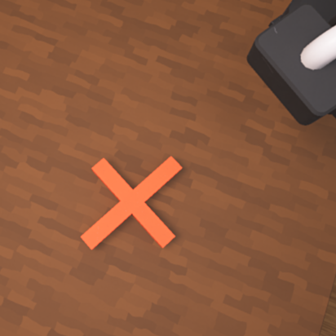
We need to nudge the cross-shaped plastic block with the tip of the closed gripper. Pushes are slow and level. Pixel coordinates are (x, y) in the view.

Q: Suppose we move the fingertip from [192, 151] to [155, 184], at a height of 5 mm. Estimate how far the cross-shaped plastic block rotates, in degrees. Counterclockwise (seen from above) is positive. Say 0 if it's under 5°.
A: 0
